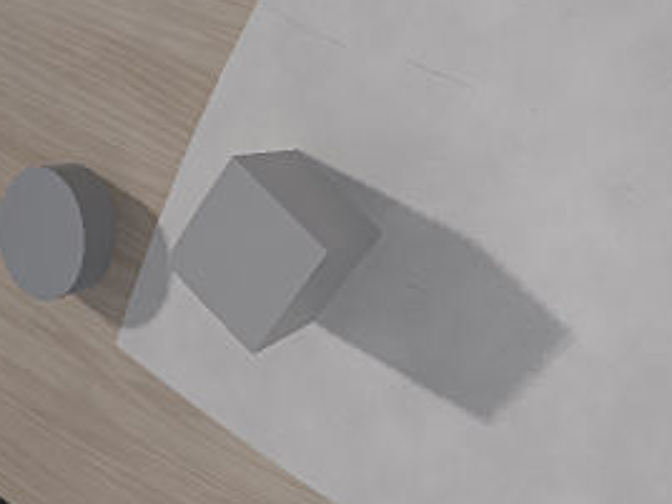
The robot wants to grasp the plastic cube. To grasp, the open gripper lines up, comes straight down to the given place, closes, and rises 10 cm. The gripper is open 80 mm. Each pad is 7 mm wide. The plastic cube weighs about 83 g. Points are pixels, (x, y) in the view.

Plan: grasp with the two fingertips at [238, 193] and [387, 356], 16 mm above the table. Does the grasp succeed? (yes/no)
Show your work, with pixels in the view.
Way in: clear.
The fingers overlap it by 29 mm from their tips.
Width at the pads: 44 mm
Once gripped, the pads press on it head-on.
Weight: about 83 g
Center of mass: [274, 246], 1 mm horizontally from the middle of where it's gripped
The pads can hold that.
Answer: yes
